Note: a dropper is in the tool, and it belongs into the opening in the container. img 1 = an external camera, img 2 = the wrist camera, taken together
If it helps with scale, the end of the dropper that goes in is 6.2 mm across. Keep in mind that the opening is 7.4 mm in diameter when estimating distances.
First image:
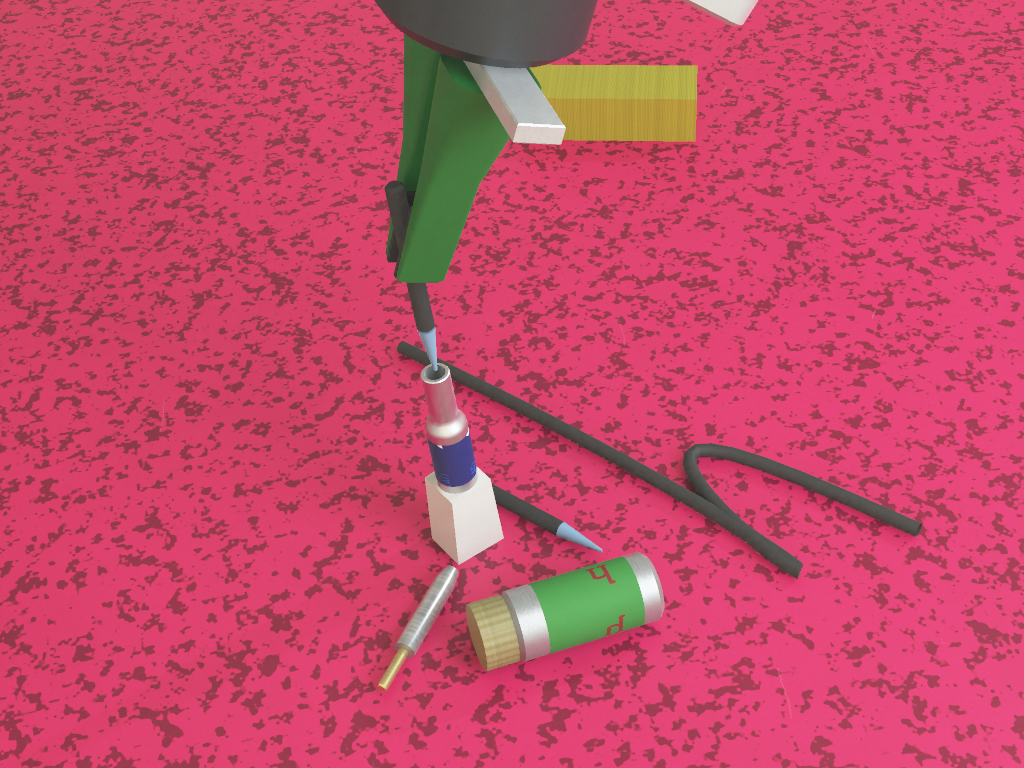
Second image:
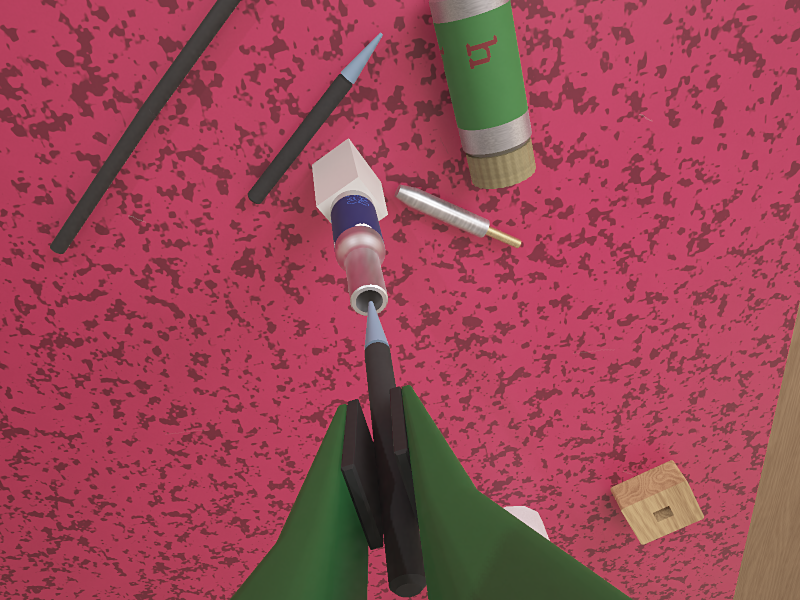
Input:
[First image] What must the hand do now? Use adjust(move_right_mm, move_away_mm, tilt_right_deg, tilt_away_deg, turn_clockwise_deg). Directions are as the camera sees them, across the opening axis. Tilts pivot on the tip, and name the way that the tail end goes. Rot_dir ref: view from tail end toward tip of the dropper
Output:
adjust(-0.4, 0.3, 1, -2, 0)
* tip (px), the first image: (435, 369)
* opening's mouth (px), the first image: (435, 372)
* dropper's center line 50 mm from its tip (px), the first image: (410, 257)
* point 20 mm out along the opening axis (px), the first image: (426, 330)
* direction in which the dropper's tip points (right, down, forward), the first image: [0.13, 0.73, 0.67]
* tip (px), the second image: (370, 303)
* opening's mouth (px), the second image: (369, 301)
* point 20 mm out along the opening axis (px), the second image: (378, 348)
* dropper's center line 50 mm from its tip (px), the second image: (390, 449)
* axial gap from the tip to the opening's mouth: 1.4 mm
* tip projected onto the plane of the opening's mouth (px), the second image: (370, 300)
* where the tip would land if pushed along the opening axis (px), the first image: (436, 372)
